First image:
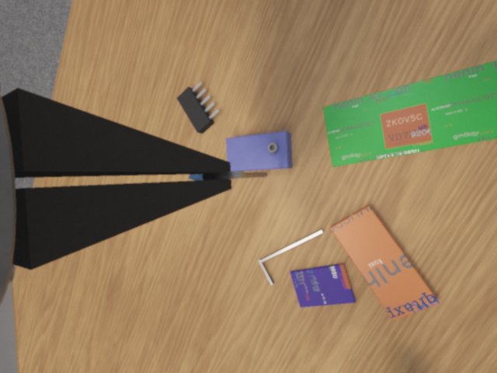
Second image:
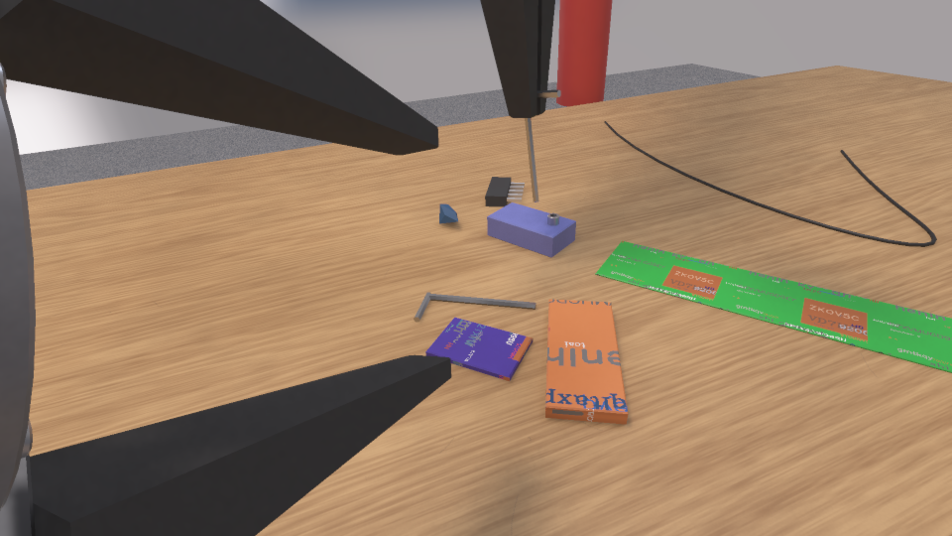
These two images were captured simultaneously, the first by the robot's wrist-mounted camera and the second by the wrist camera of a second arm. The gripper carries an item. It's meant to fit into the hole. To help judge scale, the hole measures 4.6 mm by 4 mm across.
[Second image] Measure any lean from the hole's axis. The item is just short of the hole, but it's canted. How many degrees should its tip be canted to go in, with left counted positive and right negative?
+7°
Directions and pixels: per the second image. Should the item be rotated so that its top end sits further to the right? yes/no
yes
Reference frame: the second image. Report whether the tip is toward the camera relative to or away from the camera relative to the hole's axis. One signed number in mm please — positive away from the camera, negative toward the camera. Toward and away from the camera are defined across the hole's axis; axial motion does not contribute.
-17
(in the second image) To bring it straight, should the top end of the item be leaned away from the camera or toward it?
Lean it 5 degrees toward the camera.
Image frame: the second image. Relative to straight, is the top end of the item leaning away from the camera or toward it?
It leans 5 degrees away from the camera.
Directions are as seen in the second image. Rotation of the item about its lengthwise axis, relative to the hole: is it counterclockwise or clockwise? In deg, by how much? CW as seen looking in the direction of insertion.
Hard to tell from this view: probably between 36° clockwise and 11° counterclockwise. I'd look again from closer, or from another side.
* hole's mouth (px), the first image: [272, 147]
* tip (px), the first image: [265, 174]
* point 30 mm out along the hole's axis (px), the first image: [257, 144]
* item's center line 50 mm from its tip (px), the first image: [222, 176]
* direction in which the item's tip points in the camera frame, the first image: [0.54, -0.05, 0.84]
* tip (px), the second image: [536, 201]
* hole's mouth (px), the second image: [553, 215]
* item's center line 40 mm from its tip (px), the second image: [529, 135]
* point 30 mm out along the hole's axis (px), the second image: [555, 171]
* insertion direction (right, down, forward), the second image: [0.04, 0.85, 0.53]
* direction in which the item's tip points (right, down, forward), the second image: [0.15, 0.89, 0.43]
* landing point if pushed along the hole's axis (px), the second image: [535, 226]
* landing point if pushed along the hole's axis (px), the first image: [272, 174]
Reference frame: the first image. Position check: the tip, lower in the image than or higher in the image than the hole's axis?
lower
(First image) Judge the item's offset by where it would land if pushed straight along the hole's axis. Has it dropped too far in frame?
Yes
